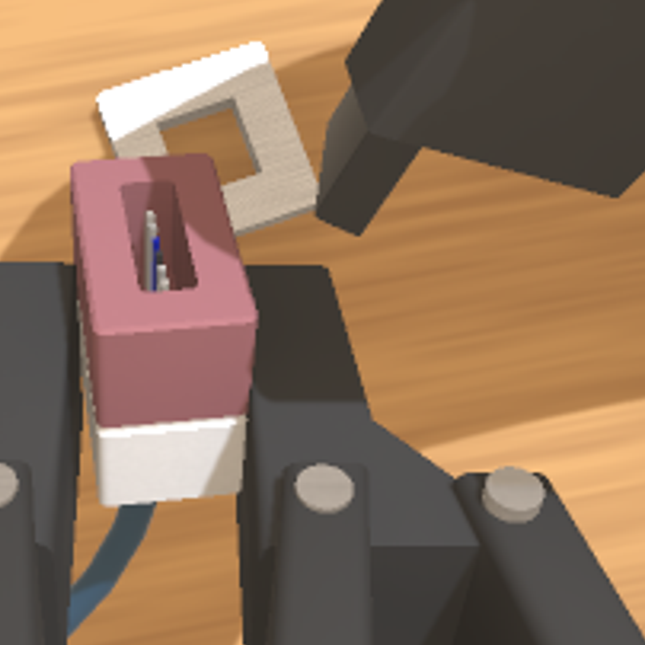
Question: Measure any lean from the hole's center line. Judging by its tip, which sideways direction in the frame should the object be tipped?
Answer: Right

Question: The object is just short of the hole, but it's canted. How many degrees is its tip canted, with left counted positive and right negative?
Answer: +22°

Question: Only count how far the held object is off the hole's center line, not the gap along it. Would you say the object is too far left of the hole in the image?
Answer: No

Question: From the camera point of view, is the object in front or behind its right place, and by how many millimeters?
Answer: Behind, 3.2 mm

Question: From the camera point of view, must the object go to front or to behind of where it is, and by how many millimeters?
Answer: To front, 3.2 mm

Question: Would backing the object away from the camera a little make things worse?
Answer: Yes

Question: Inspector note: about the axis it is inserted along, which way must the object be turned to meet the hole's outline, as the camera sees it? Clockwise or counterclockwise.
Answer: counterclockwise

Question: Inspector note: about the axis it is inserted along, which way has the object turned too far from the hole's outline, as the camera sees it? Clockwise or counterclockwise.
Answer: clockwise

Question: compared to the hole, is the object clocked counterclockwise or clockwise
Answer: clockwise
